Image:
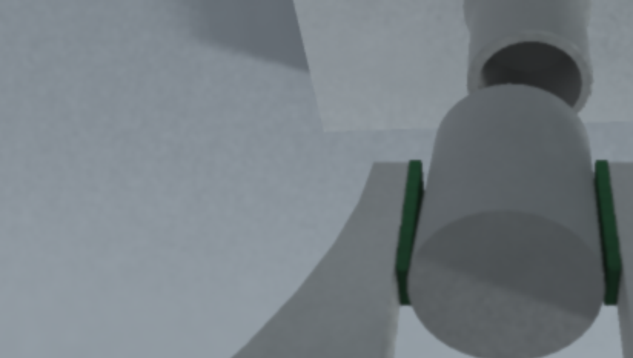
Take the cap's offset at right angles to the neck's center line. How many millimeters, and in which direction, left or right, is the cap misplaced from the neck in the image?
2.8 mm, left
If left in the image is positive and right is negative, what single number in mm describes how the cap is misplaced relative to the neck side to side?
+2.8 mm
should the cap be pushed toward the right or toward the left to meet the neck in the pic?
toward the right
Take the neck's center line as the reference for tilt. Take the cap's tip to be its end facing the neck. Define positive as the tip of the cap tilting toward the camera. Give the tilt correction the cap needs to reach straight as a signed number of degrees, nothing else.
9
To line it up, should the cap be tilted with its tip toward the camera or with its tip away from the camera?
Tilt it 9° with its tip toward the camera.
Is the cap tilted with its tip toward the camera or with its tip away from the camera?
It's tilted 9° with its tip away from the camera.
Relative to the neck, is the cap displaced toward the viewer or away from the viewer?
Away from the viewer
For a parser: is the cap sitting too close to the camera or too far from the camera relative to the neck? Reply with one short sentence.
It is too far from the camera.
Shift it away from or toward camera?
Toward
